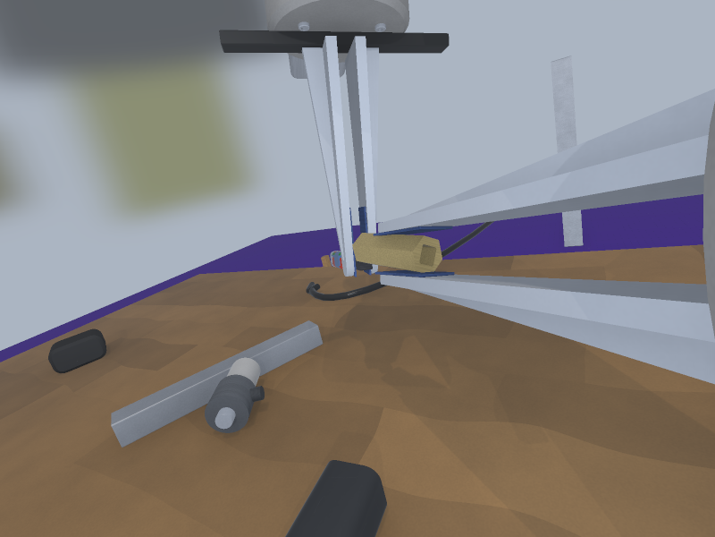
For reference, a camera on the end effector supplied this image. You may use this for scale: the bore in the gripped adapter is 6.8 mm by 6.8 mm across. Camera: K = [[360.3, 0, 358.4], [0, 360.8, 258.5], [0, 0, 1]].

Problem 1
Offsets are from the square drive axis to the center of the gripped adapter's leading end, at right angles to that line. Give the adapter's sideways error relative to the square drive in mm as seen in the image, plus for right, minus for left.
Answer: -2 mm
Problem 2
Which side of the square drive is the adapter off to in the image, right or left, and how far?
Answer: Left, 2 mm
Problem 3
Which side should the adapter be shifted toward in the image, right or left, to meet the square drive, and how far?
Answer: Right, 2 mm
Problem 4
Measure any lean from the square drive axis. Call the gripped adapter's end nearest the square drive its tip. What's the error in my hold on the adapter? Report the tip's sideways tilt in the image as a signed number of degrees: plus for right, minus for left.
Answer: -20.4°
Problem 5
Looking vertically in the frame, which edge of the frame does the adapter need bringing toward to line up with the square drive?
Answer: The bottom edge
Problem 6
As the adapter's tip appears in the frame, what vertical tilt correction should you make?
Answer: Tip tilted down
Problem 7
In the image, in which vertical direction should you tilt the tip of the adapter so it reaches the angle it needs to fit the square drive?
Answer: Down
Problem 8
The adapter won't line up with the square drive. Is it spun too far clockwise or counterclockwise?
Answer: It's spun 17.7° too far clockwise.
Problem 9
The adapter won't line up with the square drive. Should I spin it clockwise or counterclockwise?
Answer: Spin it 17.7° counterclockwise.
